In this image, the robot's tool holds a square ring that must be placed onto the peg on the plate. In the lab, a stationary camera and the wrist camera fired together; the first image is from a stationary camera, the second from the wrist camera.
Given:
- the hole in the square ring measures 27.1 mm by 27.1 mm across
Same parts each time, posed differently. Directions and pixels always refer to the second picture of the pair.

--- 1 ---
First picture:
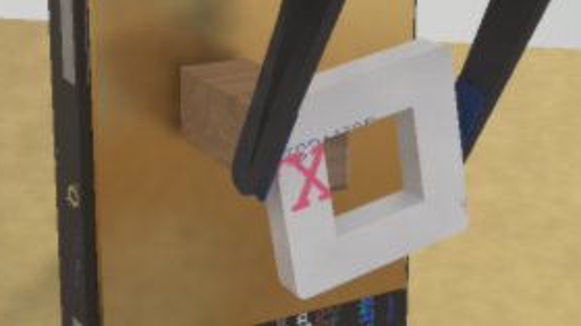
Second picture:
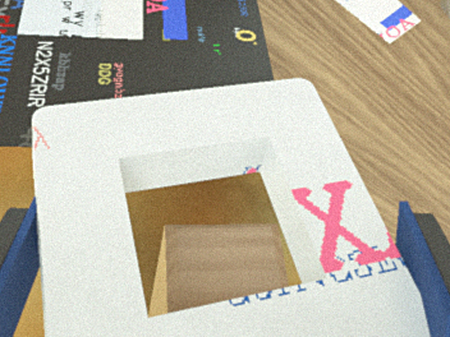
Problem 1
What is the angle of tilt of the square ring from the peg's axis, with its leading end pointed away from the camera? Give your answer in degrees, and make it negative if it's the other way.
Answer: 0

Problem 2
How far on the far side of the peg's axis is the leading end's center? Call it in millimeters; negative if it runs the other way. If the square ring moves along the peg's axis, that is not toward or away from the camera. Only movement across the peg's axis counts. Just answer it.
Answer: -3.3

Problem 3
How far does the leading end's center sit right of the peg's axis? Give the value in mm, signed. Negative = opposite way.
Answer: -4.5

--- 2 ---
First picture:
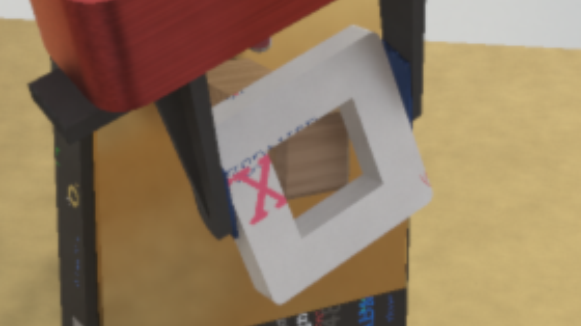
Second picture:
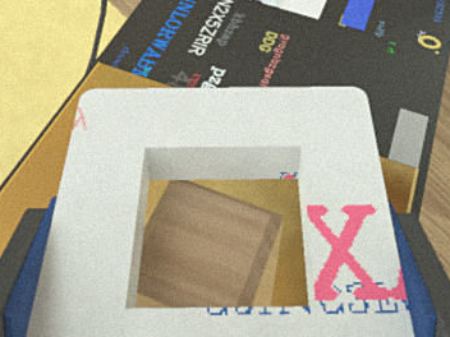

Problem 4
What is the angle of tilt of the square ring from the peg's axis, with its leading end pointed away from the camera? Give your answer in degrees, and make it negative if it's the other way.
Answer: 0

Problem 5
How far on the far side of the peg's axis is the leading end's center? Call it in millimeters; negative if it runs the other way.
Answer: -2.4

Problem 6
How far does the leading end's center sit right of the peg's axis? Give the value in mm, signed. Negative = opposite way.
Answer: +3.3

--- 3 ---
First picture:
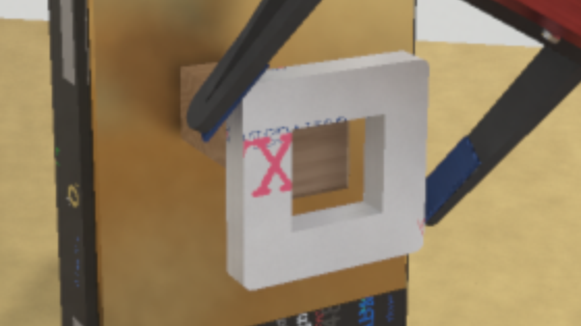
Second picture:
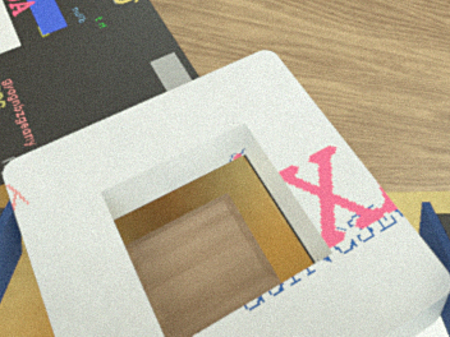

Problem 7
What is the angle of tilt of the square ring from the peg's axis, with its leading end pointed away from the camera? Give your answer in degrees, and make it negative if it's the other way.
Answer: 0

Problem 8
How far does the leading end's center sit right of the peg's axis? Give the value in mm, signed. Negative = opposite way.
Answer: +2.5

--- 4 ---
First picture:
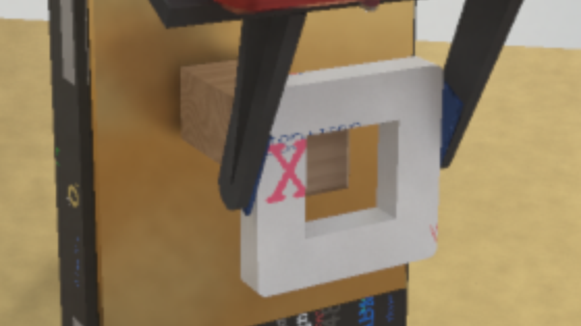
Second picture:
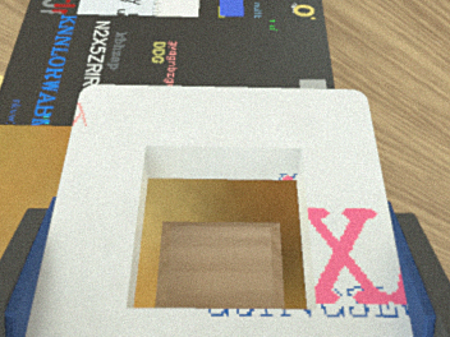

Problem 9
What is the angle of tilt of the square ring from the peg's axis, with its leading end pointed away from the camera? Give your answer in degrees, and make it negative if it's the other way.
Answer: 0

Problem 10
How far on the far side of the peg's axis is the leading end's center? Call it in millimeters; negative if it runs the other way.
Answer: 0.0

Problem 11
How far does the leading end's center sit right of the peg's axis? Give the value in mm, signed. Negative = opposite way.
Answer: 0.0

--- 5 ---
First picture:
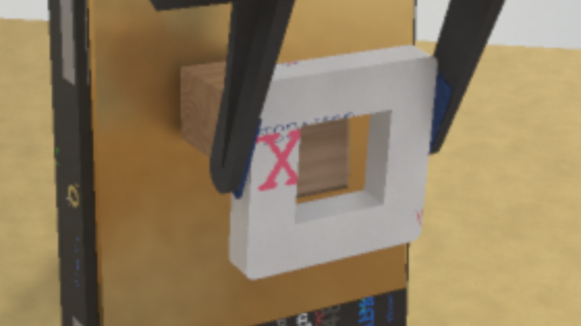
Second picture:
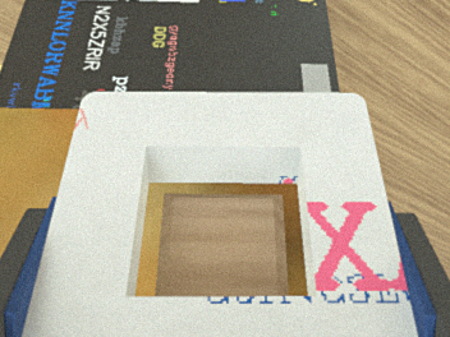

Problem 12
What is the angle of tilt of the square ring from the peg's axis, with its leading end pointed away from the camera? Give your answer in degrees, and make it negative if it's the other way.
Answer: -6

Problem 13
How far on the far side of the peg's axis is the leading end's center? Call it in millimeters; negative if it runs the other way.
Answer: -2.6

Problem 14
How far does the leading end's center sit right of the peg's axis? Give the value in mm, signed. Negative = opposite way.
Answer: 0.0

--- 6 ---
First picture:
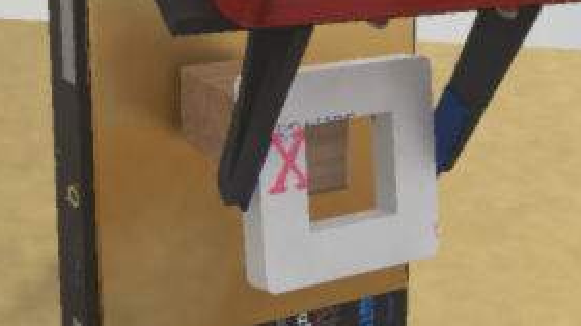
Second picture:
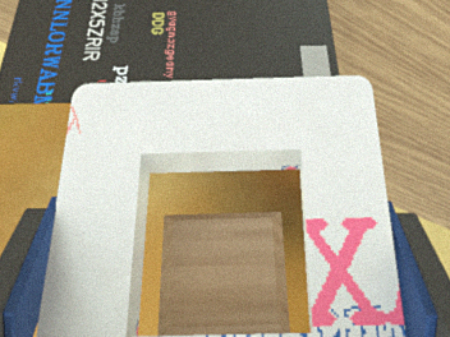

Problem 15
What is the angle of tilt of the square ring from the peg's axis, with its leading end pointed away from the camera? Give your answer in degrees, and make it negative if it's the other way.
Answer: +10

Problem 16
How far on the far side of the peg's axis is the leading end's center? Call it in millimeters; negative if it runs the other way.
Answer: 0.0

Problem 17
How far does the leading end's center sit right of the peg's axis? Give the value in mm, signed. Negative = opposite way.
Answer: +0.2
